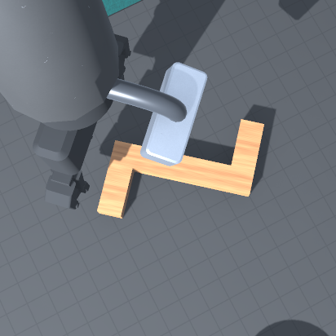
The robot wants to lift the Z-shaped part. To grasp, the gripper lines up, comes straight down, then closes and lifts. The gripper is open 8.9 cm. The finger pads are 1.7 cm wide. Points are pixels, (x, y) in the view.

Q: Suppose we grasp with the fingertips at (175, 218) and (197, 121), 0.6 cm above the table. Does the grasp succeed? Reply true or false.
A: true
